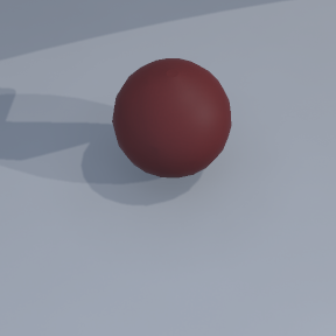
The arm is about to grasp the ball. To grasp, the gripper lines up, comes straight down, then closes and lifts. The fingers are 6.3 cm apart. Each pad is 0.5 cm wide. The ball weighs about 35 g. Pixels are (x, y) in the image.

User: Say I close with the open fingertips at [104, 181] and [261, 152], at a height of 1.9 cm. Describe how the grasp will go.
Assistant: It slips out as the fingers close.
